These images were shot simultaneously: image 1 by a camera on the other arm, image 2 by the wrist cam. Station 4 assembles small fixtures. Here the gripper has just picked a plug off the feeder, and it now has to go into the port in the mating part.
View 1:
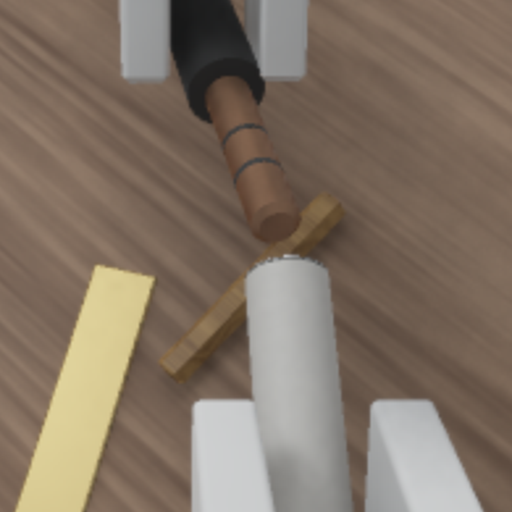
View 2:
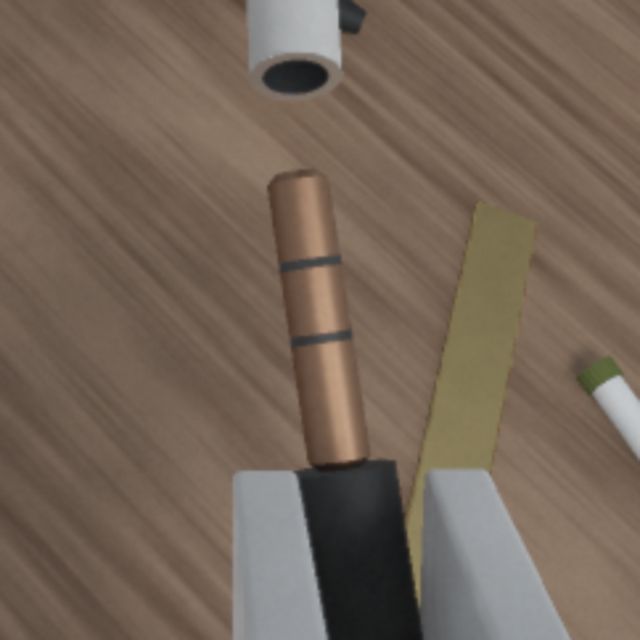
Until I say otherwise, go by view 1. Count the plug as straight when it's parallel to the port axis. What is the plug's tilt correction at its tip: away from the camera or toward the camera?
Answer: The tip needs 19.3° away from the camera.

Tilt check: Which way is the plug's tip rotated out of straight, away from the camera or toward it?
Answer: The tip is rotated 19.3° toward the camera.

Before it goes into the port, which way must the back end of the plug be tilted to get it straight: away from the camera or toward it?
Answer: The back end must be tilted 19.3° toward the camera.

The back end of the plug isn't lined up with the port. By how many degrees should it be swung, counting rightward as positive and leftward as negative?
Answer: +10.5°

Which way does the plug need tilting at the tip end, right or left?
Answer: Left

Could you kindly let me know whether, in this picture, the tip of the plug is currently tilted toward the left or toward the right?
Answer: The tip is tilted toward the right.

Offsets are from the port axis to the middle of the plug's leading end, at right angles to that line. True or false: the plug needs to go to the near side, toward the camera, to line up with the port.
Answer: True
